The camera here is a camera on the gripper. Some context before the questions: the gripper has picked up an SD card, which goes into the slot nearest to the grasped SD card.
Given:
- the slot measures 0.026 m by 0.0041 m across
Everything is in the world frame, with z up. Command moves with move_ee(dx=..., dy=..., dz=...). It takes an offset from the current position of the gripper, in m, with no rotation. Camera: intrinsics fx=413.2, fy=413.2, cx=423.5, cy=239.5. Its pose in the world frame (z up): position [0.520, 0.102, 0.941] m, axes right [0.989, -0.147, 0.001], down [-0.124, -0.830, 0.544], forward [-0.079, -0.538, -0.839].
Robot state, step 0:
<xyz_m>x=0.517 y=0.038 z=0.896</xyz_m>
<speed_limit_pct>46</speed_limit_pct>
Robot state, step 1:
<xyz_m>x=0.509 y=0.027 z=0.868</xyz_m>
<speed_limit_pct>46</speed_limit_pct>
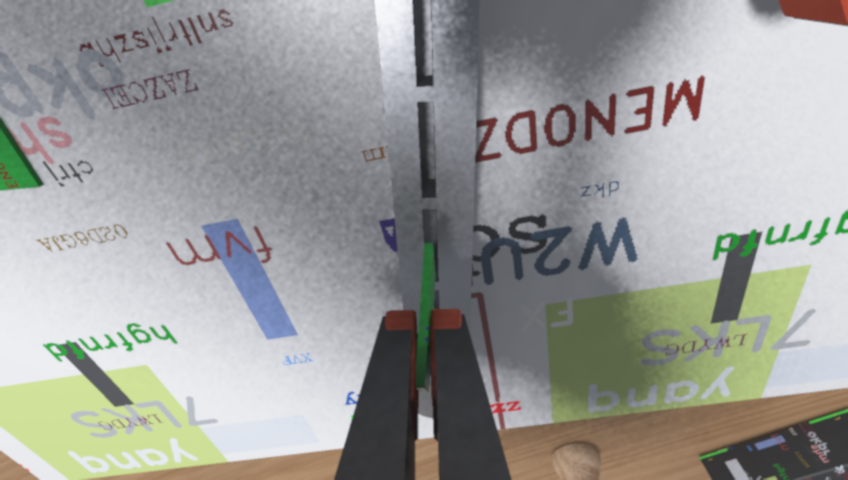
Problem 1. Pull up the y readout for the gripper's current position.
0.027 m
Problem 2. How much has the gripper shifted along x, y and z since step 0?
x=-0.008 y=-0.011 z=-0.028
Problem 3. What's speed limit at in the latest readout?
46%
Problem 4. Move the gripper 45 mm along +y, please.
move_ee(dx=0.000, dy=0.045, dz=0.000)
